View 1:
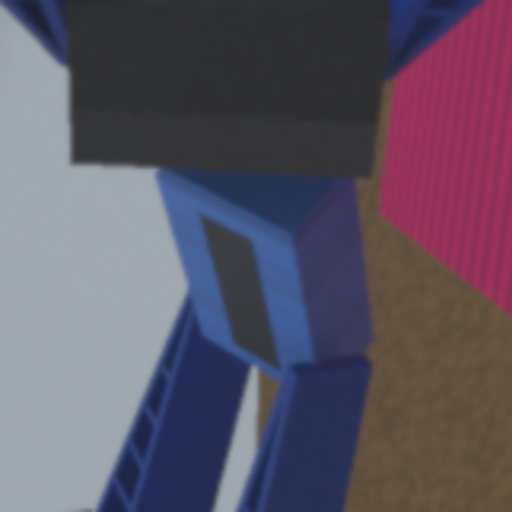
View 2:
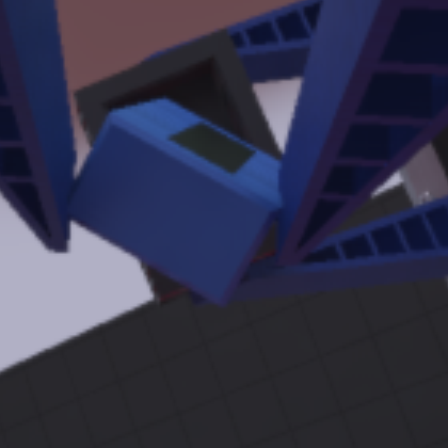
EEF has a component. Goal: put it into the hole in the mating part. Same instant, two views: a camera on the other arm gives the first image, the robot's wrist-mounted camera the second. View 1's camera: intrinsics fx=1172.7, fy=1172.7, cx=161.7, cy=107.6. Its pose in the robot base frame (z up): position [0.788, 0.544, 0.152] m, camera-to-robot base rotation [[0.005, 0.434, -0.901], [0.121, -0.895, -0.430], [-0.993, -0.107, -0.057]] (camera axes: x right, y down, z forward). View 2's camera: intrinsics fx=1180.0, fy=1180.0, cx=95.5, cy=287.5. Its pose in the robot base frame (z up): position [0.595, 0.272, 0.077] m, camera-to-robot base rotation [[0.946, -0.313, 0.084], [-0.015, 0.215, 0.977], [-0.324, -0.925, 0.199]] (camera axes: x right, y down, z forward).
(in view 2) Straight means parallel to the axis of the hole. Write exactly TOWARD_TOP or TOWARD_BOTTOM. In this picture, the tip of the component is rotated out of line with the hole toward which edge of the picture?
TOWARD_TOP

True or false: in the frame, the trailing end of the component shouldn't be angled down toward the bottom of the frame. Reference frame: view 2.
True

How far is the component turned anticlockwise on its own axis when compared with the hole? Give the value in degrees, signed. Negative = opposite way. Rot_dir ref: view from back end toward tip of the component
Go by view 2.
37

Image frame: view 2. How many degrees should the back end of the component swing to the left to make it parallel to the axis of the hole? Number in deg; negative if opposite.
-10

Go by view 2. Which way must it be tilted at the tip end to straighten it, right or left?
left

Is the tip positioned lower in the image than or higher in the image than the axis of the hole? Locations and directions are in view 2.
lower

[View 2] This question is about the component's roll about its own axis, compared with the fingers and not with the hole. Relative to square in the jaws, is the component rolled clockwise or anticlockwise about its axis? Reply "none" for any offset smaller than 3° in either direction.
clockwise

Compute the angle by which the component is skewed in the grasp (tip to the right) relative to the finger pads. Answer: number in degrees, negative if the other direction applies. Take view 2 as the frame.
8

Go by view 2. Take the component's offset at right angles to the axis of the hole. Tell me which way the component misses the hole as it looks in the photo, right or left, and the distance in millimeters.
Right, 2.5 millimeters

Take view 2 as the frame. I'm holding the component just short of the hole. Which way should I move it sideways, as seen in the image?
Left.
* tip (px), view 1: (251, 169)
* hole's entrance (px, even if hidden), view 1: (222, 113)
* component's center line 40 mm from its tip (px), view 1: (282, 318)
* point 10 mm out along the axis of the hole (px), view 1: (219, 170)
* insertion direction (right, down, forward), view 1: [0.02, -0.85, -0.52]
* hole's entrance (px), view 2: (193, 161)
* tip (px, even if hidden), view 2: (210, 174)
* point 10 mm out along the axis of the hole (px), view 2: (195, 150)
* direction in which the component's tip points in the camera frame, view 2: [0.22, -0.19, 0.96]
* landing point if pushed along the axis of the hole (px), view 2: (207, 184)
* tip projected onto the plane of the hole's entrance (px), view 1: (255, 117)
